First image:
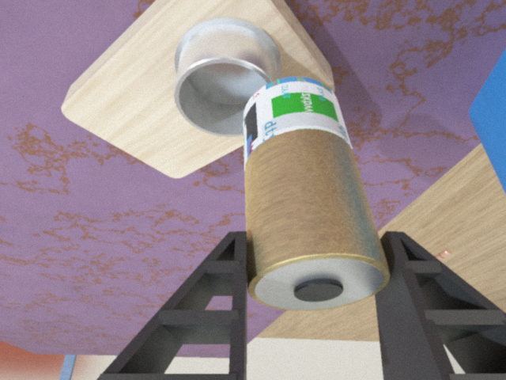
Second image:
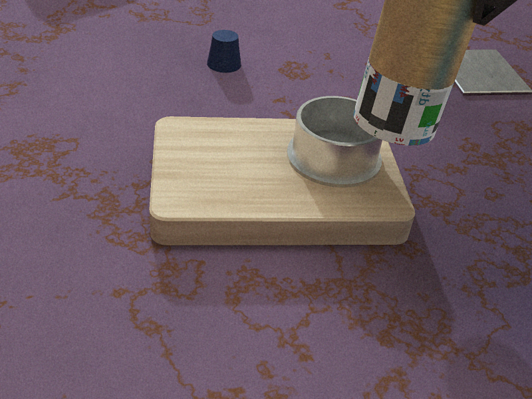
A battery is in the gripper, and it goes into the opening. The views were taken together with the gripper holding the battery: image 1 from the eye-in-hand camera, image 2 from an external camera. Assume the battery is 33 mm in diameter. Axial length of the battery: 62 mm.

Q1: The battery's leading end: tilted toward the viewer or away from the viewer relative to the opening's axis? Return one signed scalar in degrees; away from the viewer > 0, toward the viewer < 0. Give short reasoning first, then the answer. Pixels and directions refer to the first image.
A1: Leading end at [290, 117]
50 mm back along its center line: [311, 246]
If it were straight, that would be at [302, 254]
The difference has a component of 7.6 px toward the viewer
At about 1.55 px/mm, that's 7.6 / 1.55 = 4.9 mm
Its back end leans asin(4.9 / 50) = 6° that way, so its leading end points away from the viewer
Answer: 6

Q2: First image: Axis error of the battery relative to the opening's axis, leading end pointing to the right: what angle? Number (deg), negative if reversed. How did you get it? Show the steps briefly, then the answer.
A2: Leading end at [290, 117]
50 mm back along its center line: [311, 246]
If it were straight, that would be at [302, 254]
The difference has a component of 7.2 px to the right
At about 3.85 px/mm, that's 7.2 / 3.85 = 1.9 mm
Its back end leans asin(1.9 / 50) = 2° that way, so its leading end points to the left
Answer: -2

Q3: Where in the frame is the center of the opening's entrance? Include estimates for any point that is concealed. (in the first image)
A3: [226, 103]

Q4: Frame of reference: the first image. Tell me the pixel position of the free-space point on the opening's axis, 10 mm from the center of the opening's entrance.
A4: [225, 123]

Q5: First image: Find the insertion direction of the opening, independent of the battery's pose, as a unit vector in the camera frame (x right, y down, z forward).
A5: [0.00, -0.84, 0.54]

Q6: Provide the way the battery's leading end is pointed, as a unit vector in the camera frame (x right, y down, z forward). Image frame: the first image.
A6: [-0.04, -0.78, 0.62]

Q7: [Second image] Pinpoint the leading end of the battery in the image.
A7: [393, 123]

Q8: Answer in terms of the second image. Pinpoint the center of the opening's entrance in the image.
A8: [340, 119]

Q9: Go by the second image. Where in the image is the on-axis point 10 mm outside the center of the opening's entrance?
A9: [344, 98]

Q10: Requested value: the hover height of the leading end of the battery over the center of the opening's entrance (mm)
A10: 7.6 mm

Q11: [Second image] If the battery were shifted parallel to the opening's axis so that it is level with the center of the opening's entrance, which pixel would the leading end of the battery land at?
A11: [390, 139]

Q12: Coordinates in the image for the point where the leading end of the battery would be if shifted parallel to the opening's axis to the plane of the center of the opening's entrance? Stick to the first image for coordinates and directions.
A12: [289, 102]
